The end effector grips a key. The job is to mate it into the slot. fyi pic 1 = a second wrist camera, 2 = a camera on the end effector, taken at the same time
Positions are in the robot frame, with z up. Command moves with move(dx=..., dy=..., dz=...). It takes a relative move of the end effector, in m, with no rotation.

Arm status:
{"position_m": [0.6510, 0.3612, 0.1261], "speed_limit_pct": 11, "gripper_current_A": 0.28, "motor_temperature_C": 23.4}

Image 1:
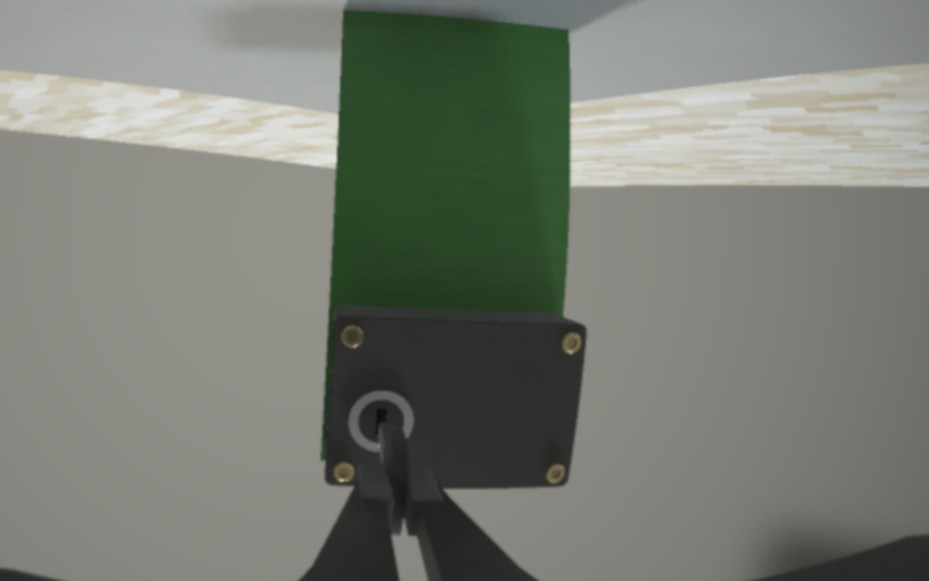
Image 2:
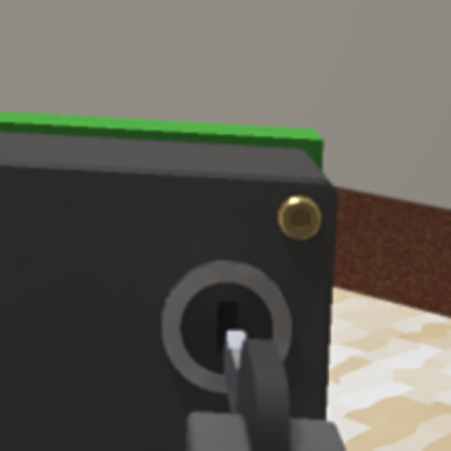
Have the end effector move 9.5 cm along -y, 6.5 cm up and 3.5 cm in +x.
move(dx=0.0350, dy=-0.0950, dz=0.0650)

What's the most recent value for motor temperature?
23.4 C
